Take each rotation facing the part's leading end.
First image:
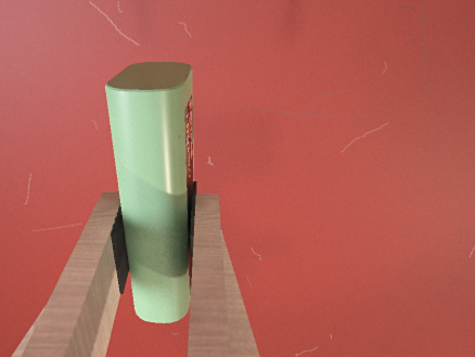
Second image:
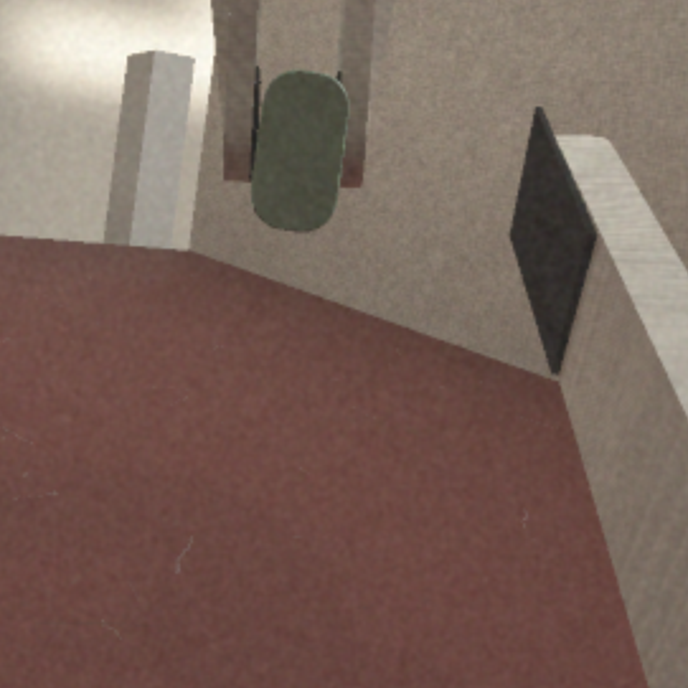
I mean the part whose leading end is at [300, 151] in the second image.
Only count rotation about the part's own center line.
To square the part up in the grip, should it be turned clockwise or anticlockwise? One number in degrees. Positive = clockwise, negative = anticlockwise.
-4
